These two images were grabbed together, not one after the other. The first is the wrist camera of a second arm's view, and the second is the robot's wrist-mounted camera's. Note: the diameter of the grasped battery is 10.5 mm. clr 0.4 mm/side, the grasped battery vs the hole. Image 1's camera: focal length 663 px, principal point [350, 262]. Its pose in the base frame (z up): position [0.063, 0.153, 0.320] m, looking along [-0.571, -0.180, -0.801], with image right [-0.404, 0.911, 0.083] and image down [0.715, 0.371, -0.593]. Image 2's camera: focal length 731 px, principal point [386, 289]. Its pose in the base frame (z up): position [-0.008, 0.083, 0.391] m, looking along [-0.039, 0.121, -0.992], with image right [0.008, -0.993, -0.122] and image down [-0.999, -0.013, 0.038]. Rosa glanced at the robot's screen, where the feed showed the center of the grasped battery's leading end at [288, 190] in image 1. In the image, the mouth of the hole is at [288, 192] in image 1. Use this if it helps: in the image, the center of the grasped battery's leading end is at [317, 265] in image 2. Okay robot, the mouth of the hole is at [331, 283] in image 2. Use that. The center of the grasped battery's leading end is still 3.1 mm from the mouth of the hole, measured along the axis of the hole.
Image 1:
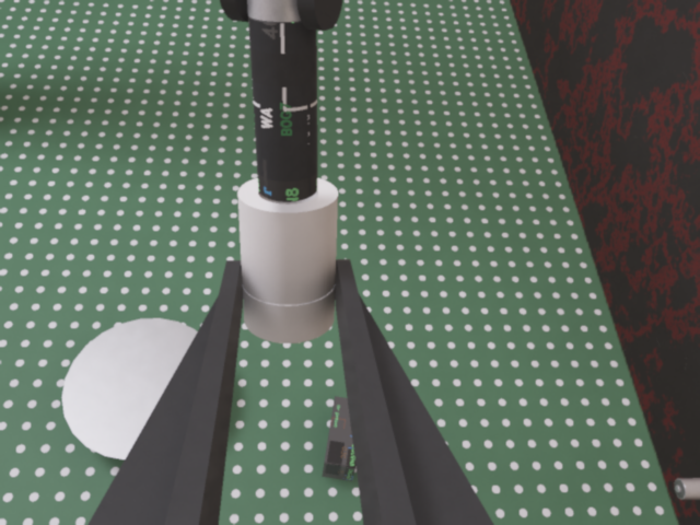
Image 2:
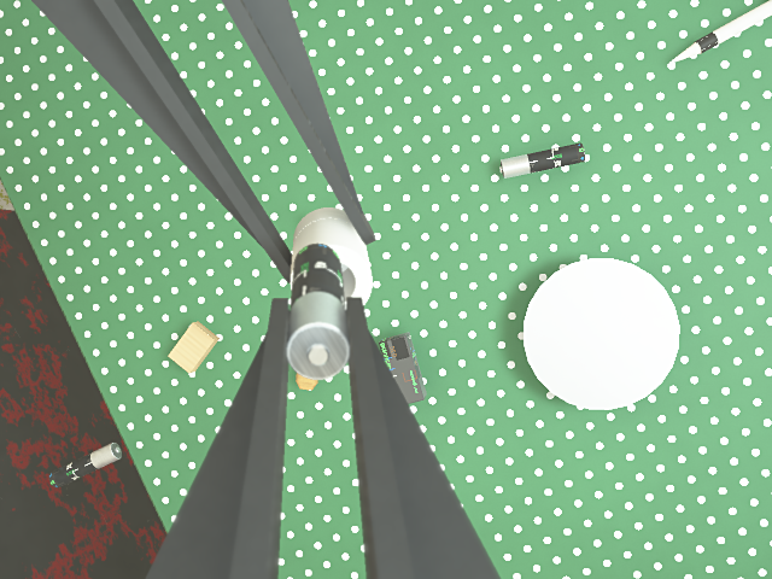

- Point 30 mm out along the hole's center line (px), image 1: [286, 24]
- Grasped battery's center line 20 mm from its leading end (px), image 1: [284, 77]
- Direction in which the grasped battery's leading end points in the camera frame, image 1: [-0.02, 0.85, 0.52]
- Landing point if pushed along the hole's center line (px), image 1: [288, 206]
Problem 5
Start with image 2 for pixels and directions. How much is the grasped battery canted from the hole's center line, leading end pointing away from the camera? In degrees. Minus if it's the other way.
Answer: 3
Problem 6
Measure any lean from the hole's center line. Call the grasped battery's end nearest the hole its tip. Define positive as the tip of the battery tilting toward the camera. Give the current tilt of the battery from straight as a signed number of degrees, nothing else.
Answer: -3
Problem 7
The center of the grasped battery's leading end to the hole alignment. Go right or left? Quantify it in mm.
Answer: 3.0 mm right
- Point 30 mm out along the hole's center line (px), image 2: [335, 346]
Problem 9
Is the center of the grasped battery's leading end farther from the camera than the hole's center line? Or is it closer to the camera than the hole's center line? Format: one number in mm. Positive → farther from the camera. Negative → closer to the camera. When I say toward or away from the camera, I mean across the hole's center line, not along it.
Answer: -5.9
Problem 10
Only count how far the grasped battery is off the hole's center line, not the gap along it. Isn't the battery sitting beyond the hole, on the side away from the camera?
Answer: No
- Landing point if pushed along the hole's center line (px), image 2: [317, 260]
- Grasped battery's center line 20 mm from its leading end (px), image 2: [317, 299]
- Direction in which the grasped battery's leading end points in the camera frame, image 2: [-0.09, -0.36, 0.93]
